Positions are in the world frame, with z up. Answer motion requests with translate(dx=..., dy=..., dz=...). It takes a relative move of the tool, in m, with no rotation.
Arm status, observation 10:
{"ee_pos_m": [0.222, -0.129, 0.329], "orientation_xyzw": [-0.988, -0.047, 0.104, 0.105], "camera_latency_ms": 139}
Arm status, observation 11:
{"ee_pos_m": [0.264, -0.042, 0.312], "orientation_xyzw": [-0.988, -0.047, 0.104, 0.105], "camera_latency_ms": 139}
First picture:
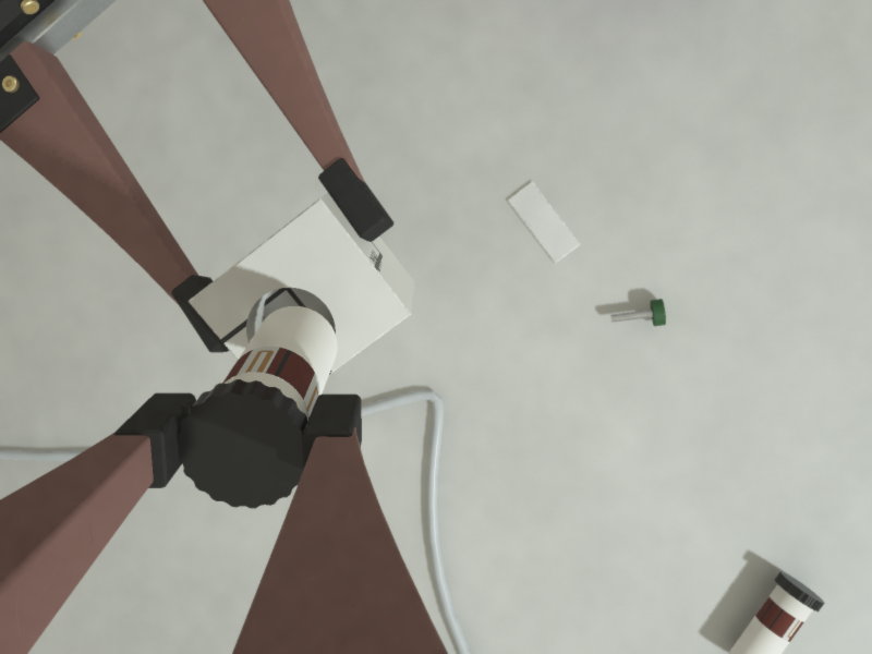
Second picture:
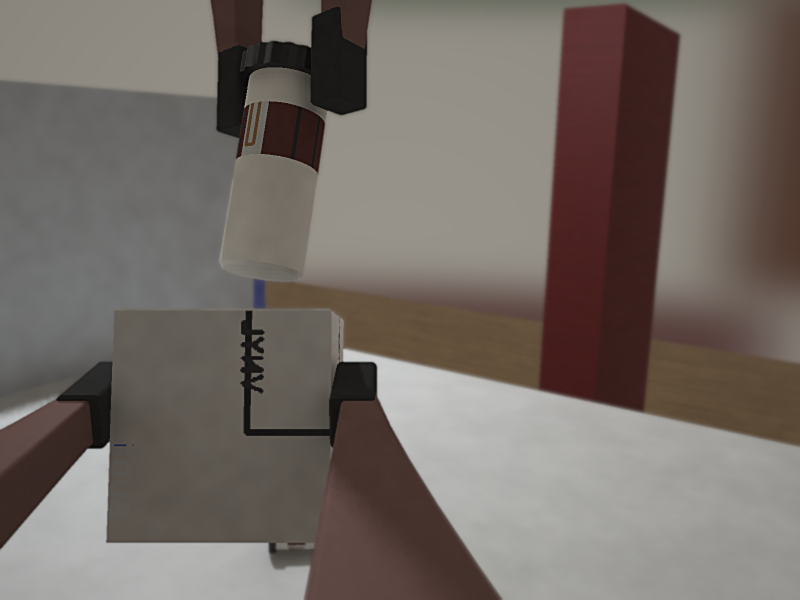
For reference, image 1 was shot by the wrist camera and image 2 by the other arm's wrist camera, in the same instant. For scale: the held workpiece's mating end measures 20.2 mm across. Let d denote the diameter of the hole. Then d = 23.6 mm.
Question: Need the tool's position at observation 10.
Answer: [0.222, -0.129, 0.329]
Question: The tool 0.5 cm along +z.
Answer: translate(dx=0.000, dy=0.000, dz=0.005)
